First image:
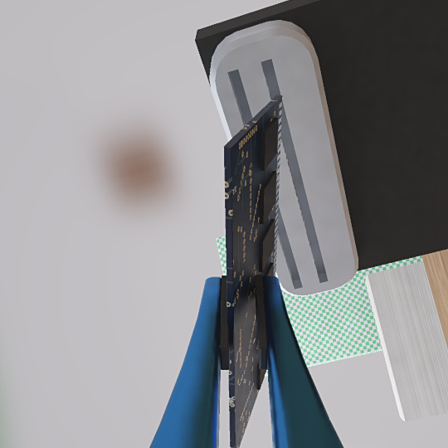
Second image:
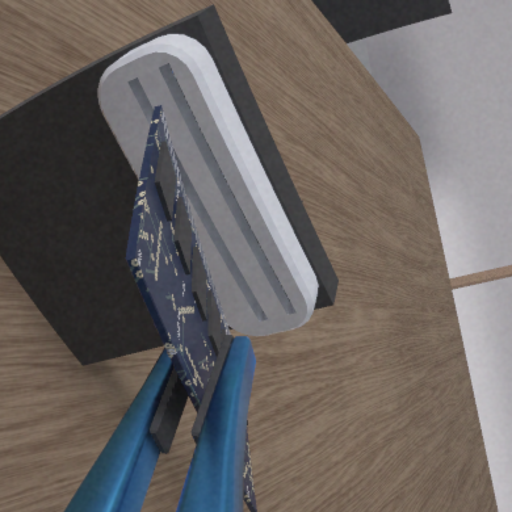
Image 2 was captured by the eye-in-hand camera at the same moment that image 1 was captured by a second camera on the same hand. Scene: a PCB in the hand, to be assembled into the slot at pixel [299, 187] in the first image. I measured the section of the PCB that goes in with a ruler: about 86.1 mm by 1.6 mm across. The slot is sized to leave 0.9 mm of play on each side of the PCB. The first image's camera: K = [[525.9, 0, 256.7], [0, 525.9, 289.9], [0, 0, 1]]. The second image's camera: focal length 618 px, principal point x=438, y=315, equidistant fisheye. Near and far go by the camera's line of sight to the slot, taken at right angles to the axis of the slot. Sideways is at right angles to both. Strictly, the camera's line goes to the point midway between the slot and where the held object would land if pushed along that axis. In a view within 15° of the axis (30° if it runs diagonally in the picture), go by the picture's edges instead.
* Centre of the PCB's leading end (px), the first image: x=274, y=240
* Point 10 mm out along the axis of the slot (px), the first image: x=302, y=201
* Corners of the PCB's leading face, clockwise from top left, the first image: x=276, y=102, x=282, y=103, x=273, y=345, x=268, y=344
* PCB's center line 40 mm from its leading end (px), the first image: x=241, y=308
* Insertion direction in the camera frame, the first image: [-0.04, -0.62, 0.78]
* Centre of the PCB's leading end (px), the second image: x=202, y=257
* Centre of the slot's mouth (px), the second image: x=201, y=210
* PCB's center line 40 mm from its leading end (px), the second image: x=203, y=383
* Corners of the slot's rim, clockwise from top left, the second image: x=128, y=83, x=138, y=78, x=267, y=318, x=258, y=320
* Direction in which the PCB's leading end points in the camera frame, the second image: [-0.27, -0.71, 0.65]
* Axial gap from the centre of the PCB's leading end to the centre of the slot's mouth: 28 mm
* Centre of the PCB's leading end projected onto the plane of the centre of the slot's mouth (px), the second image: x=231, y=200
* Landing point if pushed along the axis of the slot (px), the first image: x=269, y=195
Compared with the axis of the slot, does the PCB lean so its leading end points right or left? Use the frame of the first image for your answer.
Right
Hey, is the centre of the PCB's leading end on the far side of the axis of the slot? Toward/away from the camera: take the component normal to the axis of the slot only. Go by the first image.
Yes
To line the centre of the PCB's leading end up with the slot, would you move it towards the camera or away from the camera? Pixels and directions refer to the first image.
Towards
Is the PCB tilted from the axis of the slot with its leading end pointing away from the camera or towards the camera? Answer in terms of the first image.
Away
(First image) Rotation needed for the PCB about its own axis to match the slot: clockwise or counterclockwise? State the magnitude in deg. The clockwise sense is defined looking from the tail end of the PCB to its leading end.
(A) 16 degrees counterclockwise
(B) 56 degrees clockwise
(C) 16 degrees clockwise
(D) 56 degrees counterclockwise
A
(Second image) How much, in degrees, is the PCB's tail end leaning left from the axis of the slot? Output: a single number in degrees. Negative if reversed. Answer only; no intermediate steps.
-17
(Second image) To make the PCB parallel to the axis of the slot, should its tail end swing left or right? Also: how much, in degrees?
Left, 17 degrees
